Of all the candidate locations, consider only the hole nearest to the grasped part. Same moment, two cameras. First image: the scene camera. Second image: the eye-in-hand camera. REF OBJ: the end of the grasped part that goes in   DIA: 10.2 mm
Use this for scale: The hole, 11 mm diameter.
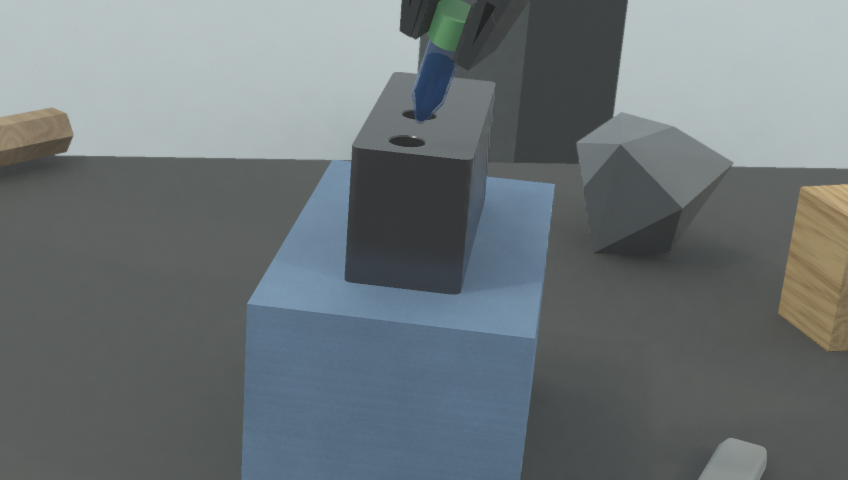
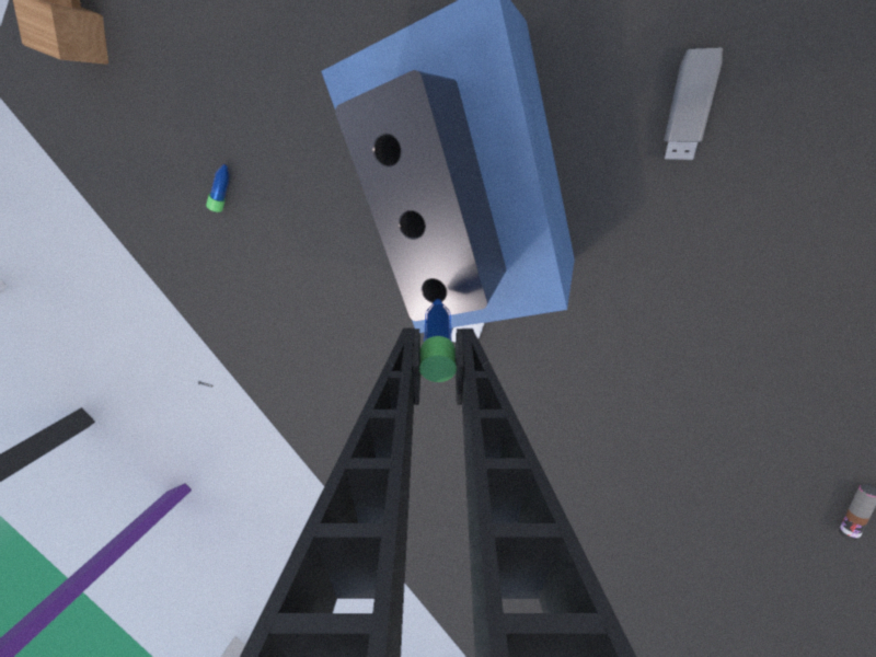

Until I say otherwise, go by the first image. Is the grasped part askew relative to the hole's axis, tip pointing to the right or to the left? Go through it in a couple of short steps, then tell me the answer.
Tip at (419, 121)
30 mm back along its center line: (448, 39)
If it were straight, that would be at (427, 23)
The difference has a component of 21.8 px to the right
At about 3.43 px/mm, that's 21.8 / 3.43 = 6.4 mm
Its rear end leans asin(6.4 / 30) = 12° that way, so its tip points to the left
Answer: Left

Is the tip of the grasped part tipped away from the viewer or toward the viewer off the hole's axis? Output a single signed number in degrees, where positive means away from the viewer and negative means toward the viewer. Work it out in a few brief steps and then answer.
If it were straight, the grasped part would be seen about 73° from end-on
It's seen about 56° from end-on
Its rear end leans 73 - 56 = 17° toward the viewer, so its tip points away from the viewer
Answer: 17

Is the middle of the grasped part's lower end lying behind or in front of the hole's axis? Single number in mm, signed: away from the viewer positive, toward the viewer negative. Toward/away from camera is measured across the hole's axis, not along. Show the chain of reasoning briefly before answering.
The first image: tip at (419, 121), hole at (407, 141)
The second image: tip at (438, 301), hole at (434, 291)
Let g be the gap along the axis, d the offset away from the first image's camera, and s the offset to the right in the first image
s ≈ 3.3 mm
In the first image it looks 6.1 mm out along the axis: 0.95 g + 0.31 d = 6.1
In the second image it looks 4.1 mm across the axis (right is positive): -0.9 d + 0.44 s = 4.1
Solving: g = 7.4 mm, d = -2.9 mm
Answer: -2.9

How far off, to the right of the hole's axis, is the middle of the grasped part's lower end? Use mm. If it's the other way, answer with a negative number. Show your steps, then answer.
Tip at (419, 121), hole at (407, 141)
Gap along the axis ≈ 7.4 mm
Pushed straight in, it lands at (417, 144)
Its miss has a component of 10.9 px to the right
Scale that way ≈ 3.29 px/mm
Offset = 10.9 / 3.29 = 3.3 mm
Answer: 3.3
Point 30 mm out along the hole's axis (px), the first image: (414, 45)
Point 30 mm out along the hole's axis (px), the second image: (407, 321)
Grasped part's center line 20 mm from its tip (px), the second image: (438, 332)
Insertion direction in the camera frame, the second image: [0.32, -0.44, 0.84]
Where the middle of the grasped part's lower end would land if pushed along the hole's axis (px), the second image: (443, 295)
